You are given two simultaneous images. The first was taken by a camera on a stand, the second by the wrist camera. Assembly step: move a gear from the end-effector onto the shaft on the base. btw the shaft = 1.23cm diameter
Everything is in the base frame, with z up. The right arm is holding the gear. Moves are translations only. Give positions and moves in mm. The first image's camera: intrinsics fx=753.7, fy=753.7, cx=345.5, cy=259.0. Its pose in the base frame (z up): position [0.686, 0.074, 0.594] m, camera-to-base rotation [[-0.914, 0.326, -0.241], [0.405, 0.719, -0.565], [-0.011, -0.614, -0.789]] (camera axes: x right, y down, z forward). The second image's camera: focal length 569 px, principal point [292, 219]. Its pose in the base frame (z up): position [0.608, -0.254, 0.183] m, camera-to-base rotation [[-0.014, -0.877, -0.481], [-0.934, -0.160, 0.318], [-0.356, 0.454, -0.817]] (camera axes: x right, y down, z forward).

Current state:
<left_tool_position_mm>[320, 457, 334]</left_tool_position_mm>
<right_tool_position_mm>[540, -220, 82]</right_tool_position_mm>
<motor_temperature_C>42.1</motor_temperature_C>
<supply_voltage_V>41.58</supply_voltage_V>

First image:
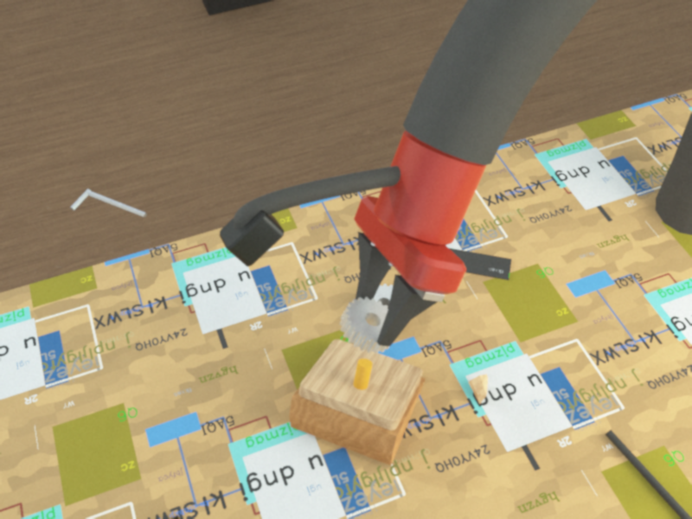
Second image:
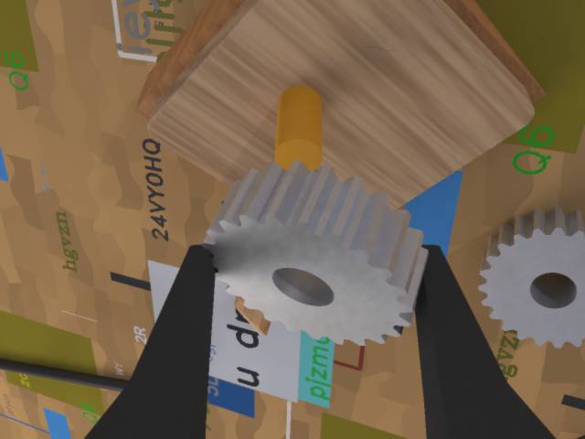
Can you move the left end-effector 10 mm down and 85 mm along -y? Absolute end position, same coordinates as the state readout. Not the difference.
[320, 372, 324]
